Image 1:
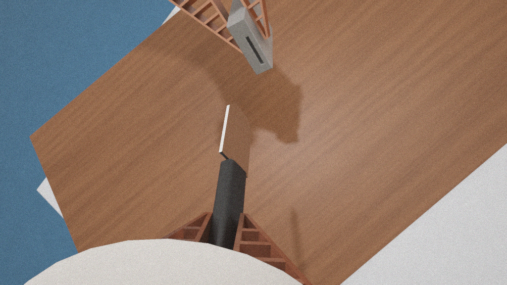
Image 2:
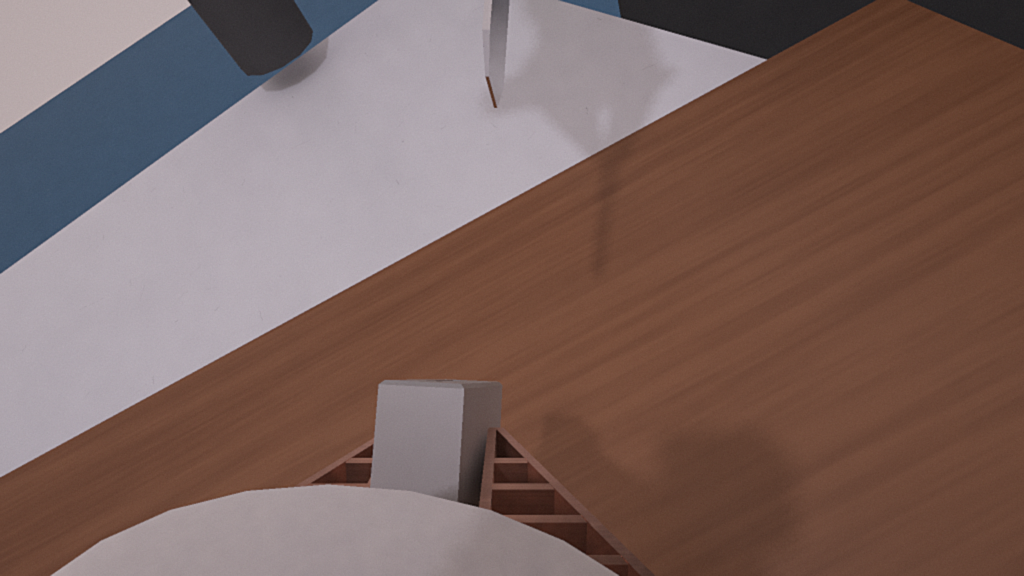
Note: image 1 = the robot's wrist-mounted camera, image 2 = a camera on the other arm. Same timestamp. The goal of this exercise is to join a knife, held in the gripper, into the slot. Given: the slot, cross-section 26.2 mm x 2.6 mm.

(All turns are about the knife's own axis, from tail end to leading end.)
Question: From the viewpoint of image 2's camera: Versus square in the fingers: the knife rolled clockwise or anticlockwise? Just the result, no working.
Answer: Clockwise

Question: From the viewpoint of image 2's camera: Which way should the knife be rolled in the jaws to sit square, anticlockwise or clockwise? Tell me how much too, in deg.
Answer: Anticlockwise, 30°

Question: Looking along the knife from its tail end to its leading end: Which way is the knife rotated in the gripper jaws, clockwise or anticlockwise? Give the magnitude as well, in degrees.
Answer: Anticlockwise, 30°

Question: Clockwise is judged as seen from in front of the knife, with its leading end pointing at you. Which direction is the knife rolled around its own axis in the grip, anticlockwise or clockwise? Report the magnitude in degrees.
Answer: Clockwise, 30°
